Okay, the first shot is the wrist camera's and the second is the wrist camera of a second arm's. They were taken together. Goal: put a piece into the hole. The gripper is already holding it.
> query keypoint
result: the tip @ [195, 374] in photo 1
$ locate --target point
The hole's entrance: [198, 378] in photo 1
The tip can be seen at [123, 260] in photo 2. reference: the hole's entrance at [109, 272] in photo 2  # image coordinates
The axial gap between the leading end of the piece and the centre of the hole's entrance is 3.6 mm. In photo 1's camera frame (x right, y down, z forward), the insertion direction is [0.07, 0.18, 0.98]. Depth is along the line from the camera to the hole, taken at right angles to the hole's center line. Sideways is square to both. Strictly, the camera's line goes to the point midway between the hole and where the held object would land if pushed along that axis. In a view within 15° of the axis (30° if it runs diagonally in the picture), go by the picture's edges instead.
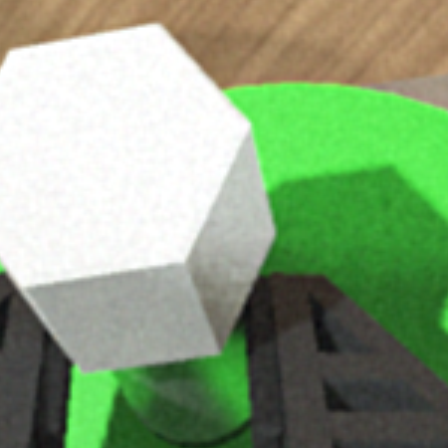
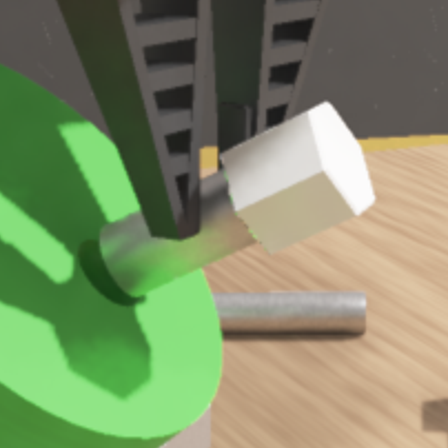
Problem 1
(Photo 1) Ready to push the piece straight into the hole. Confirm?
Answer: Not yet. Swing the piece's rear end 5.8 degrees right and 13.3 degrees down in the image, pivoting on its tip. Then guide it straight in.
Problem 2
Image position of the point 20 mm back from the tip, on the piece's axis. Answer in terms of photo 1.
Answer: [156, 289]
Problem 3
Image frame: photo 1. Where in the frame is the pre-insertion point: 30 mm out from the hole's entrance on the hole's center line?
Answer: [177, 332]
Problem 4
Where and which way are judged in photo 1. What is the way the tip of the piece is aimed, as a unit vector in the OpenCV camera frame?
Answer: [0.17, 0.40, 0.90]
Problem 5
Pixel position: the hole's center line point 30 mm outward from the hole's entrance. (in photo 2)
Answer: [230, 167]
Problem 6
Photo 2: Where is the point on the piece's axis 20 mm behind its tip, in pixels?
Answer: [223, 213]
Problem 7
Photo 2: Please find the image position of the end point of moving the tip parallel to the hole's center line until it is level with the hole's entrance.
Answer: [109, 272]
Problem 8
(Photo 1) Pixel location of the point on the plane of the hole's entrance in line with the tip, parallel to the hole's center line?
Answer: [197, 379]
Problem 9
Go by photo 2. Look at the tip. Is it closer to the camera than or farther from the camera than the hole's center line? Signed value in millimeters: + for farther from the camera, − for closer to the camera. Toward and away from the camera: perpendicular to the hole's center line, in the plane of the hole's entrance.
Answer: 0
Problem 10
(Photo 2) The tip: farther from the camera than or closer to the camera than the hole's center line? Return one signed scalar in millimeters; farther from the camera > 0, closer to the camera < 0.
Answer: 0
